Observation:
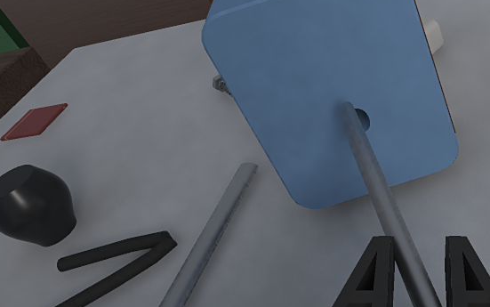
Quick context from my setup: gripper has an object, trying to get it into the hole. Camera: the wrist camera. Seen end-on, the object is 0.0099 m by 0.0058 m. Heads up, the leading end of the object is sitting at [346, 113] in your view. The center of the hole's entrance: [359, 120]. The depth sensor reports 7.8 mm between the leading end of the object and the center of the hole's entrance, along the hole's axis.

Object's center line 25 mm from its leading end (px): [367, 162]
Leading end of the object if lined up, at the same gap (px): [361, 134]
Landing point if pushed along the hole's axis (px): [345, 99]

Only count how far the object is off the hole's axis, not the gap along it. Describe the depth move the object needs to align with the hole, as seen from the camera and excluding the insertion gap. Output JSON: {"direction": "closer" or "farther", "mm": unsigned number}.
{"direction": "farther", "mm": 9.8}

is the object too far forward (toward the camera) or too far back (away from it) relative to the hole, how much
too far forward, 9.8 mm

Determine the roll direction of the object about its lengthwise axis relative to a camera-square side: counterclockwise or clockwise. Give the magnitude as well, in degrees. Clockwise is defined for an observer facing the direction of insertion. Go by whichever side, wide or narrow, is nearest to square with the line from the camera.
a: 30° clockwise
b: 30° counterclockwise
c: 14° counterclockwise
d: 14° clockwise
d

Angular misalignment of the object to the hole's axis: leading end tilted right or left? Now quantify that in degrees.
11° left

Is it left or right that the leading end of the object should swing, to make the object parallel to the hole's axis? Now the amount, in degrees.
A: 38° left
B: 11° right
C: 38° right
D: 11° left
B

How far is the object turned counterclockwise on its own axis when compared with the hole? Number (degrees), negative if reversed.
-15

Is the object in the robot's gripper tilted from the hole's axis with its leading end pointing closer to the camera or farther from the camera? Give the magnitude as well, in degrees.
2° closer
